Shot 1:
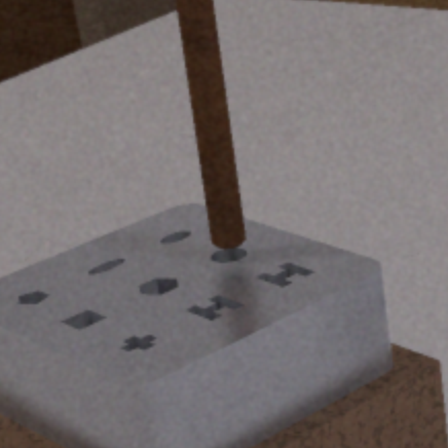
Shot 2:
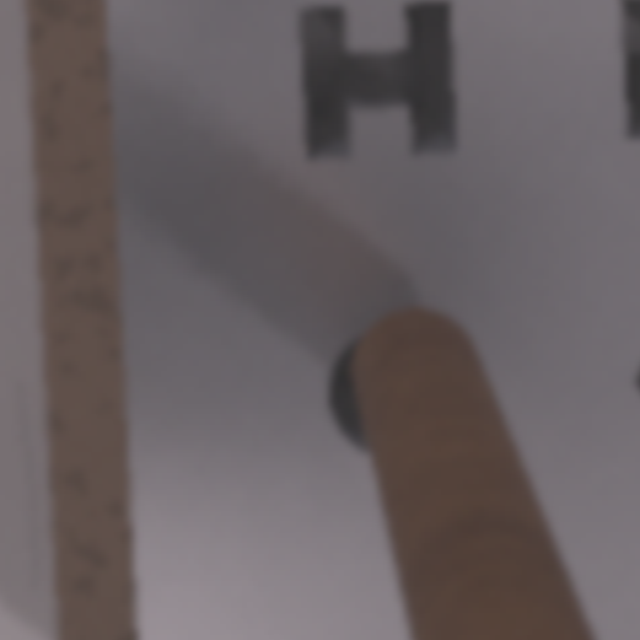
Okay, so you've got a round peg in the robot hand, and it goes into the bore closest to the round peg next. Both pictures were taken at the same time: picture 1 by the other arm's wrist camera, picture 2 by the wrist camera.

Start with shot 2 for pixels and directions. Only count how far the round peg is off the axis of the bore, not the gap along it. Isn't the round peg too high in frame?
Yes
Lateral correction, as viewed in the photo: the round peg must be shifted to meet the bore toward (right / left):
Left
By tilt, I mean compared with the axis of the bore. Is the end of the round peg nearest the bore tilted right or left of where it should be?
right
